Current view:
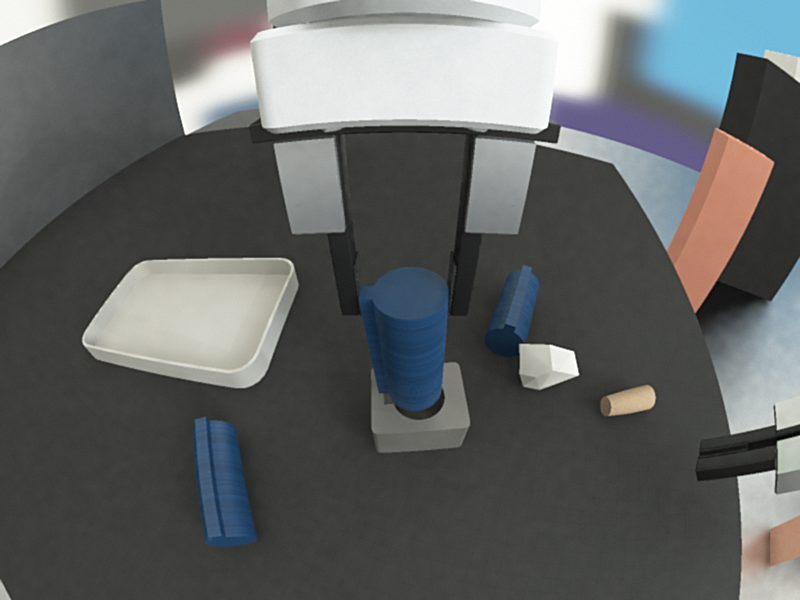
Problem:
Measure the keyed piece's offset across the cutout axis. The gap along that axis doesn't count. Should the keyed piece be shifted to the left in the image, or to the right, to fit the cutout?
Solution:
It should be shifted to the right.

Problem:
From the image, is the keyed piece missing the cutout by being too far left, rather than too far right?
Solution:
Yes

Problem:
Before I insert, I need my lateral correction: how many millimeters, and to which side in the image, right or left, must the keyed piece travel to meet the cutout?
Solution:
2 mm, right

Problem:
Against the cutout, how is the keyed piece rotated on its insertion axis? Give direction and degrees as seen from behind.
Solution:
Clockwise 4°

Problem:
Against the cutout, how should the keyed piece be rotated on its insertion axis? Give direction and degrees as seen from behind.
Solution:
Anticlockwise 4°

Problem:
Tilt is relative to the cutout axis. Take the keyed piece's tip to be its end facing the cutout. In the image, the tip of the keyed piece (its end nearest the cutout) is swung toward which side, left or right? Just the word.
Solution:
right

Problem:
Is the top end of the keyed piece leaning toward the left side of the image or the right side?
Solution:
Left side

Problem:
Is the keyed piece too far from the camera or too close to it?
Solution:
Too far from the camera, by 1 mm.
